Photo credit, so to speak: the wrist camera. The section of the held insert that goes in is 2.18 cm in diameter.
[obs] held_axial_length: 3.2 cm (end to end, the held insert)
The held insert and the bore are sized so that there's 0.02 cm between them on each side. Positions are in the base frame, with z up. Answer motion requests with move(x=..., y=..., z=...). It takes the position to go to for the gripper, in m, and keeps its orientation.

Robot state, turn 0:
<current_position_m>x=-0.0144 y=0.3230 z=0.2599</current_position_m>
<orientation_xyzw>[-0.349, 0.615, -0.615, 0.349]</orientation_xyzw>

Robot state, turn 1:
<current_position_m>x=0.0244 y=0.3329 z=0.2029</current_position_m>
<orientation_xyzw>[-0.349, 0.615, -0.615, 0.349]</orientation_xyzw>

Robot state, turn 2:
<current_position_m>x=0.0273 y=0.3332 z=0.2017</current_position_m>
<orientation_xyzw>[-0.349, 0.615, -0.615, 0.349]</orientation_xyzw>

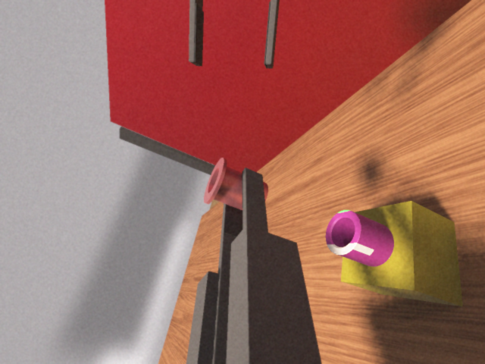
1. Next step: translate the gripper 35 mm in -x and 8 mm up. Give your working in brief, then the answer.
Now at x=0.0273 y=0.3332 z=0.2017
Move by x=-0.0350 y=0.0000 z=0.0080
x: 0.0273 - 0.0350 = -0.0077
y: 0.3332 + 0.0000 = 0.3332
z: 0.2017 + 0.0080 = 0.2097
Final answer: move(x=-0.0077, y=0.3332, z=0.2097)
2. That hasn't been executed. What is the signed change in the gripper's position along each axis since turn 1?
x=0.0029 y=0.0003 z=-0.0012
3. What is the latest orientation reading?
[-0.349, 0.615, -0.615, 0.349]
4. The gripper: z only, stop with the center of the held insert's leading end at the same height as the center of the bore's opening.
move(x=0.0273, y=0.3332, z=0.1329)
